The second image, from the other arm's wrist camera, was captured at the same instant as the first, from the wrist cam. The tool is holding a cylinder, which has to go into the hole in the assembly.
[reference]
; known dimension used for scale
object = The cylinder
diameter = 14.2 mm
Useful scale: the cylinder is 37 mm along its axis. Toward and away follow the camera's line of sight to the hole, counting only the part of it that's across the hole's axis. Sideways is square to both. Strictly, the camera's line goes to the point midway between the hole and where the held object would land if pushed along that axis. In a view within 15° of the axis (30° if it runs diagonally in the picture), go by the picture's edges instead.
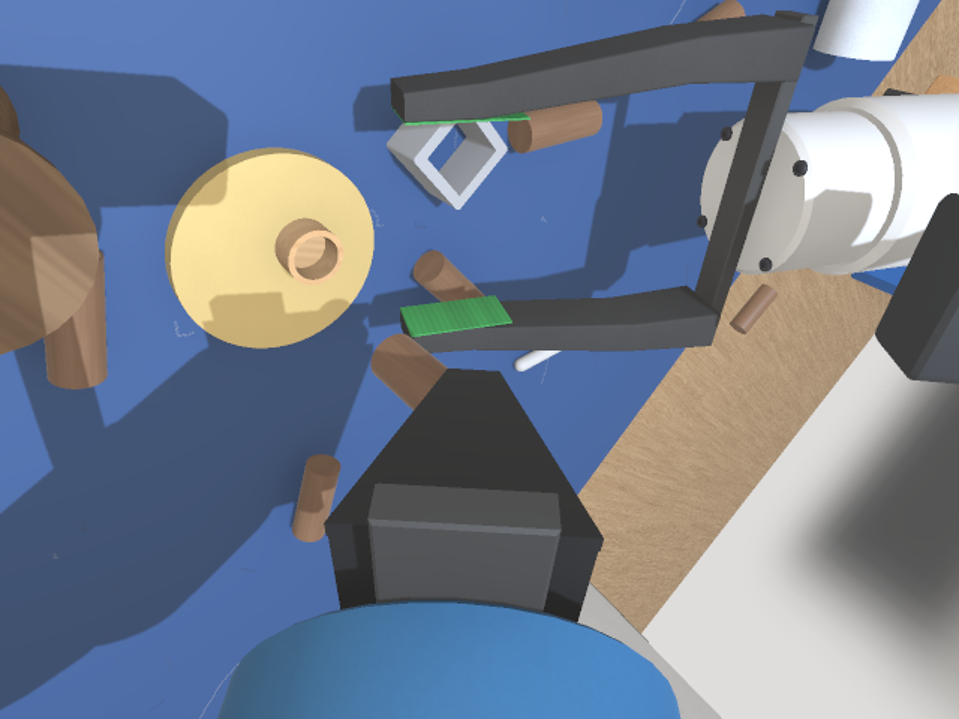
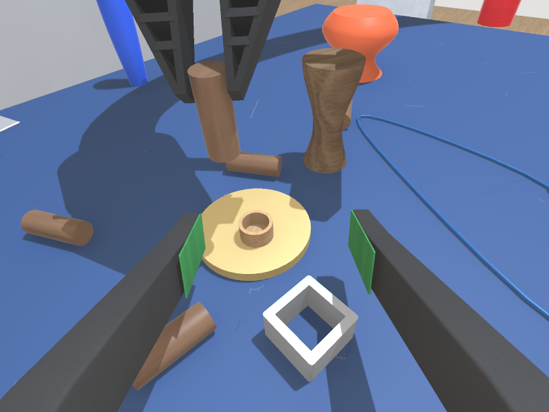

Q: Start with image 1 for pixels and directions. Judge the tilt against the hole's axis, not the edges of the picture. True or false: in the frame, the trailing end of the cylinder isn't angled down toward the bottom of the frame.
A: True
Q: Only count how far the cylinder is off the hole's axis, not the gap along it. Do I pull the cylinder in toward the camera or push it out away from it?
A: Pull it in toward the camera, 8.7 mm.
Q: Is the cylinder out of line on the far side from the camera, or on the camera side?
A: On the far side from the camera, 8.7 mm.
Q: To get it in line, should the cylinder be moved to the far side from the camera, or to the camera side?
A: To the camera side, 8.7 mm.
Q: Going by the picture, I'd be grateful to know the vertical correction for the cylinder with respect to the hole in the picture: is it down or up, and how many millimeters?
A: Up, 5.6 mm
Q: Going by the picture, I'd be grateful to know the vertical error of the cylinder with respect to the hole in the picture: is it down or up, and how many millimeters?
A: Down, 5.6 mm
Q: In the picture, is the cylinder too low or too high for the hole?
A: It's too low in the picture.
